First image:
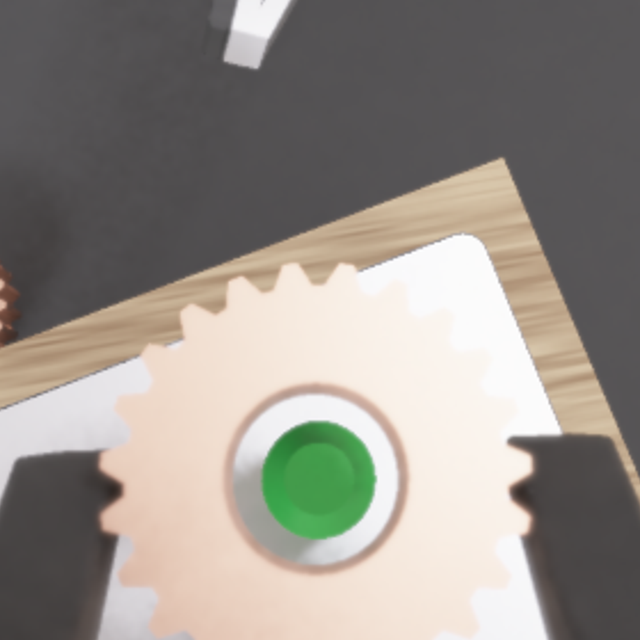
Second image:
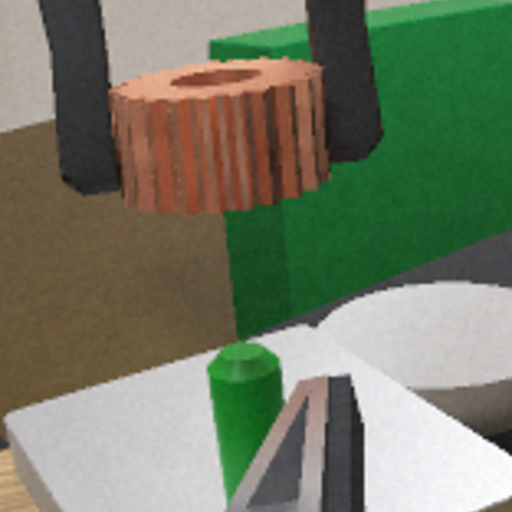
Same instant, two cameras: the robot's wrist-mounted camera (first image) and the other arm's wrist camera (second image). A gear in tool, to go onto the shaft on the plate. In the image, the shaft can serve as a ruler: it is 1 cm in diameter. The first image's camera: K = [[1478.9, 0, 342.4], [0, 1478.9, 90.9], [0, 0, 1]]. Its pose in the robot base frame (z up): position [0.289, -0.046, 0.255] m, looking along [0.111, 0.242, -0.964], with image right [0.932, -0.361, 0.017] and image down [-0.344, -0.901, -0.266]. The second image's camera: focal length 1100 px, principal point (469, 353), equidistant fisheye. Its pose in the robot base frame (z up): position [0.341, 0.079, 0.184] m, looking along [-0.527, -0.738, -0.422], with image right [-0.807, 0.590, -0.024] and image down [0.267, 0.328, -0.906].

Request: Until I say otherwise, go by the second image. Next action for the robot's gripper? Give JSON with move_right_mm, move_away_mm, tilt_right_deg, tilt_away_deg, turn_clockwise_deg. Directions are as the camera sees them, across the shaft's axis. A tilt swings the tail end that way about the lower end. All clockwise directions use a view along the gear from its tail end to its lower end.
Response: {"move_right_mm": -0.3, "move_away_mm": -0.3, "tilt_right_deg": 0, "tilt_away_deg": 0, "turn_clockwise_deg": 0}
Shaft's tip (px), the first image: (319, 478)
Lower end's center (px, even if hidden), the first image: (314, 478)
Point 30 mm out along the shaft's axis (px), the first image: (319, 472)
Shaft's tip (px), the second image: (242, 350)
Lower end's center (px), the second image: (226, 183)
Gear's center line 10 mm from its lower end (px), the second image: (218, 104)
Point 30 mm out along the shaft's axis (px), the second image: (218, 127)
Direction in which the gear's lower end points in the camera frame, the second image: [0.03, 0.91, 0.42]
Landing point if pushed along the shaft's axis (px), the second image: (244, 349)
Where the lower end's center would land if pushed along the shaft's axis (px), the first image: (315, 482)
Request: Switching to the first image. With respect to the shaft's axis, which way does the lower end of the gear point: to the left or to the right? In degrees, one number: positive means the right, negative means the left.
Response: -0.5
